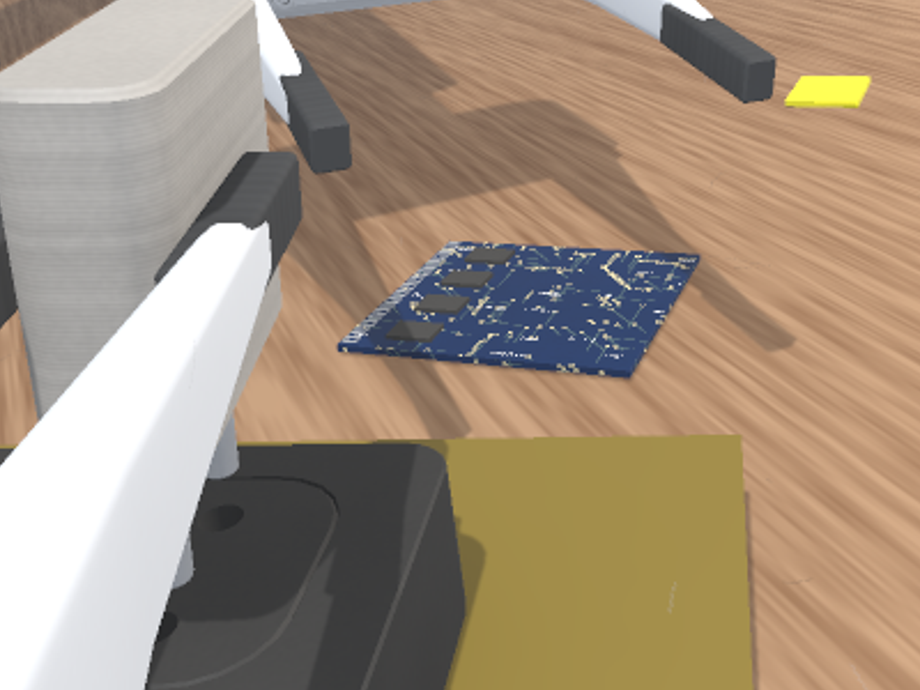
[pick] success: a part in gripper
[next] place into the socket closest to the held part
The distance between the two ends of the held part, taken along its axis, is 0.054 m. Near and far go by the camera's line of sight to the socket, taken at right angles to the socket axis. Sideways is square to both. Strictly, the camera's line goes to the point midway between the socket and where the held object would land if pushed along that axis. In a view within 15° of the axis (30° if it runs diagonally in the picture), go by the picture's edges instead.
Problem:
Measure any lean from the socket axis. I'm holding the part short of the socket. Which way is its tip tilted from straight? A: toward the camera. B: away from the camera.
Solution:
B

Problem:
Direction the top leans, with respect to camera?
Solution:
Toward the camera.

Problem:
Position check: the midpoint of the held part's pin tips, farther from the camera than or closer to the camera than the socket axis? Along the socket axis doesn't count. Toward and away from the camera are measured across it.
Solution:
closer

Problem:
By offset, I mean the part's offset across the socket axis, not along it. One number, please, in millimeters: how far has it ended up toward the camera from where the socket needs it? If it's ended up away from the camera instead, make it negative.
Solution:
+1 mm

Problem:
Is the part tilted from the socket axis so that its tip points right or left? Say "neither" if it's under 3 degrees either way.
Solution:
left

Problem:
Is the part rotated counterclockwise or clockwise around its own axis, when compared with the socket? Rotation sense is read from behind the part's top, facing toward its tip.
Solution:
counterclockwise

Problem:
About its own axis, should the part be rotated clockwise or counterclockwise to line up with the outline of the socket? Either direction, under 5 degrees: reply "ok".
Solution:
clockwise

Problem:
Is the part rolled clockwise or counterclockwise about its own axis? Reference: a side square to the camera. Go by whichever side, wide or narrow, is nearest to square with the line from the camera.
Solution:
clockwise
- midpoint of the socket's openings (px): (188, 569)
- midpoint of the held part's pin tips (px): (197, 521)
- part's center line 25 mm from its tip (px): (171, 312)
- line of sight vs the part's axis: 56 degrees
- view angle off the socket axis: 57 degrees
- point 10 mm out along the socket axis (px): (170, 491)
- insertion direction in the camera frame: [0.09, 0.94, 0.34]
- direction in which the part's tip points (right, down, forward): [0.00, 0.93, 0.36]
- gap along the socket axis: 6 mm
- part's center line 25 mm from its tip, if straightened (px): (150, 311)
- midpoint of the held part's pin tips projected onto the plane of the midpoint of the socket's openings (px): (208, 568)
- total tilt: 5 degrees
